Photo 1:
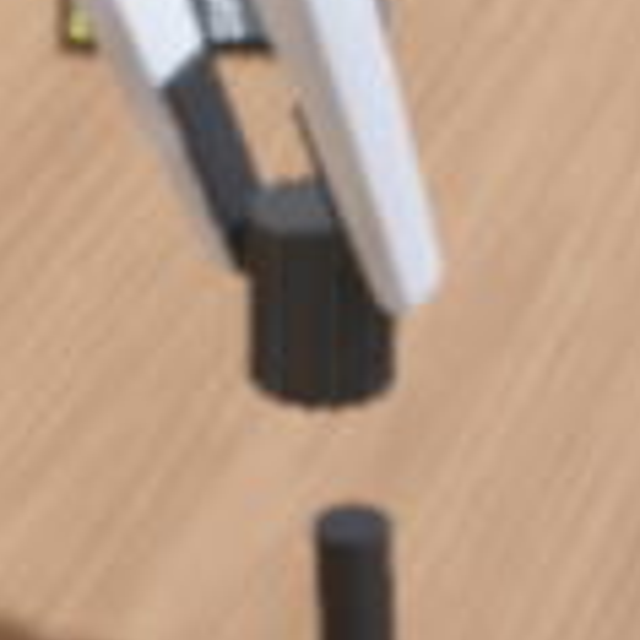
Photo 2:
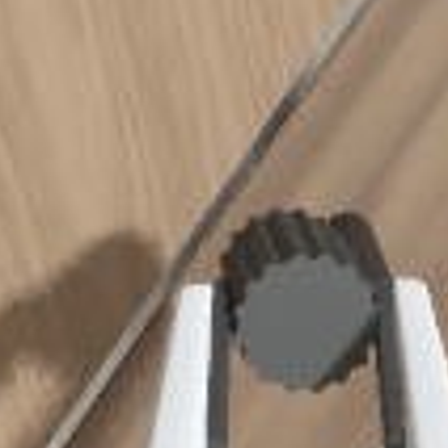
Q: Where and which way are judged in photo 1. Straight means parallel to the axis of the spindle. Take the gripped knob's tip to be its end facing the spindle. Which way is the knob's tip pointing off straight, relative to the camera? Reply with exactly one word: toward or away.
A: away

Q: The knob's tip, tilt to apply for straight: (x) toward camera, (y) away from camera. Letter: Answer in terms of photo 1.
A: x

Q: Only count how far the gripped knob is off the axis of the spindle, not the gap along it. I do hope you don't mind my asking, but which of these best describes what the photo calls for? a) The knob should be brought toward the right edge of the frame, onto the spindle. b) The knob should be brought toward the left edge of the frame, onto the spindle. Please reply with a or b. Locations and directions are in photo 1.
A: a

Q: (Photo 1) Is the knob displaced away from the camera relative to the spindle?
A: Yes

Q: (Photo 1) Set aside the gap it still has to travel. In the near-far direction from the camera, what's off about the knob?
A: It's too far from the camera.

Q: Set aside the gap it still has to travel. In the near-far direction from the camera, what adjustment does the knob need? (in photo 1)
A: Move it nearer the camera.

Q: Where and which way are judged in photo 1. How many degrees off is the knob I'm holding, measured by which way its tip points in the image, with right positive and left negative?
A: -3°

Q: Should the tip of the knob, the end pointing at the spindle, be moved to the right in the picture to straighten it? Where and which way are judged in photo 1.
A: Yes
